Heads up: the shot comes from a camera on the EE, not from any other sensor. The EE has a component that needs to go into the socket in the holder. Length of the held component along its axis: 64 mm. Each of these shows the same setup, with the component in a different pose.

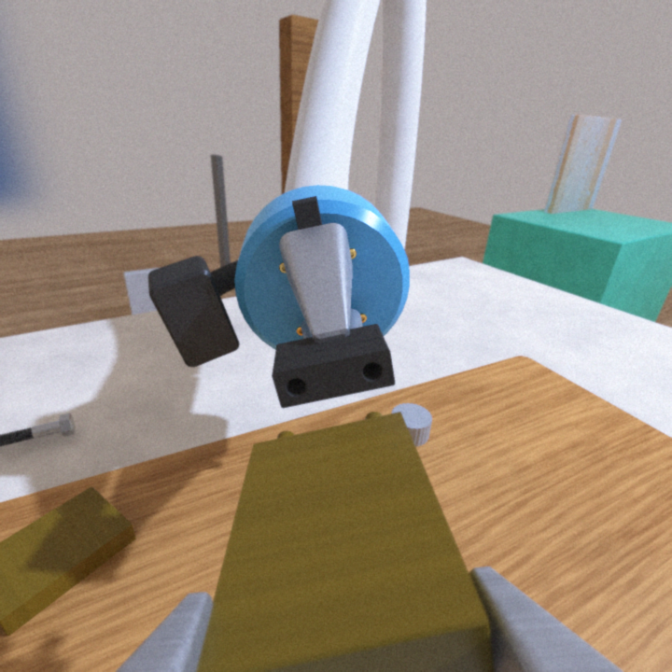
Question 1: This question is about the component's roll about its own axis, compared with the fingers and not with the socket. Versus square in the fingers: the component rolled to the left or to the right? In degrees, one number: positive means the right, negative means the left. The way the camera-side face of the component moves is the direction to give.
-9
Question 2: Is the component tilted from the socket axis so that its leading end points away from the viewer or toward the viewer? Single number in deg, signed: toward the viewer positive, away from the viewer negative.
-5
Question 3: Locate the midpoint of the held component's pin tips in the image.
[330, 428]
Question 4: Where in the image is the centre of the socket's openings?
[334, 379]
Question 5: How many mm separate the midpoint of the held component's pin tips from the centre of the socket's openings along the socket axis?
20.1 mm

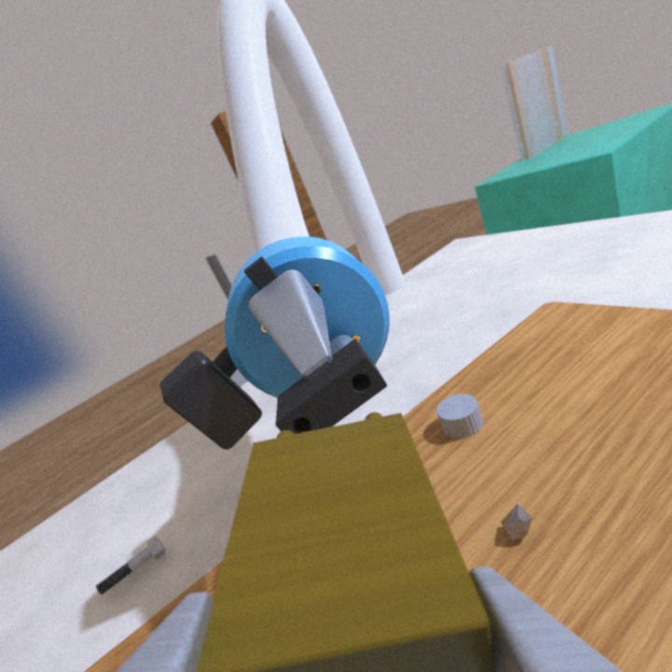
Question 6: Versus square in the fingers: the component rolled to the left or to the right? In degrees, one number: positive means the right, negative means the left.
-8
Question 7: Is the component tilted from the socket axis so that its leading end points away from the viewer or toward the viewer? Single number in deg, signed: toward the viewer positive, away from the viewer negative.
2
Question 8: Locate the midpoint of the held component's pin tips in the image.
[330, 428]
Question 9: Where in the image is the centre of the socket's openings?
[331, 404]
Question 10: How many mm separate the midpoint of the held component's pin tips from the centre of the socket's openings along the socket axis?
23.0 mm

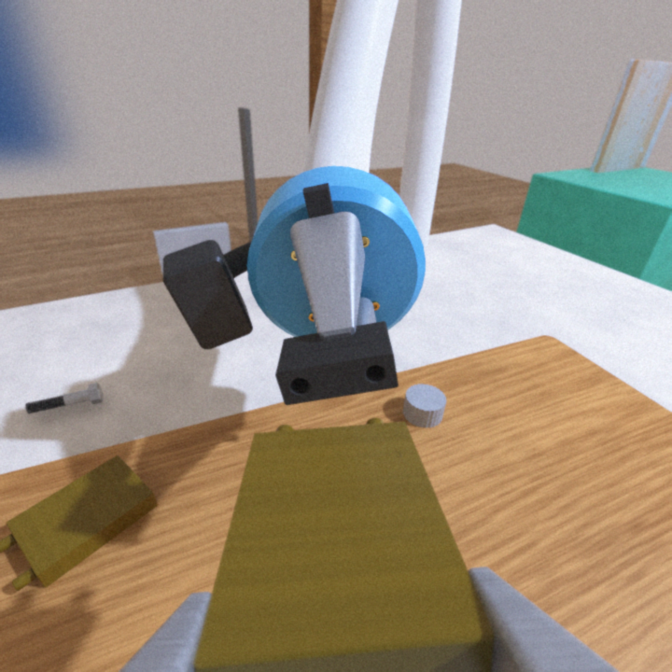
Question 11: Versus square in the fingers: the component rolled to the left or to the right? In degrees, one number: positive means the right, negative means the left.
0
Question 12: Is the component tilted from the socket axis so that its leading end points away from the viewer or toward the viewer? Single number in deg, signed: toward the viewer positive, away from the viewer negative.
-11
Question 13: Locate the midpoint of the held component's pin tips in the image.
[330, 428]
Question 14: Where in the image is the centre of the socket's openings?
[337, 380]
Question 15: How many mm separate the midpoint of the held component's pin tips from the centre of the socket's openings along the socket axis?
21.1 mm

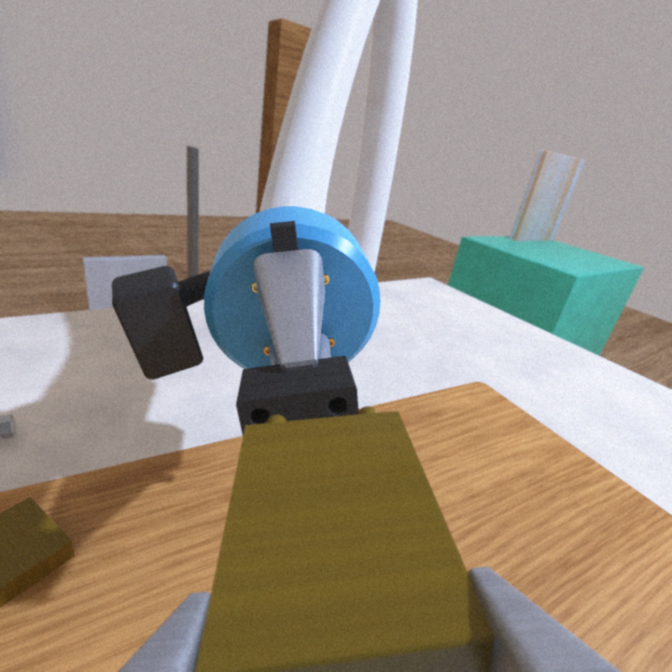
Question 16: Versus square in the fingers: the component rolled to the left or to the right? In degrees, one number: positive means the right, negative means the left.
0
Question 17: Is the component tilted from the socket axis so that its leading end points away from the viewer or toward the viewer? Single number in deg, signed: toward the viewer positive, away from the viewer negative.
-1
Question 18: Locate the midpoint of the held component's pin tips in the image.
[322, 417]
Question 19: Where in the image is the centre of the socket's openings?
[299, 411]
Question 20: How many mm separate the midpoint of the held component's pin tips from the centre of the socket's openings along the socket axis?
16.7 mm
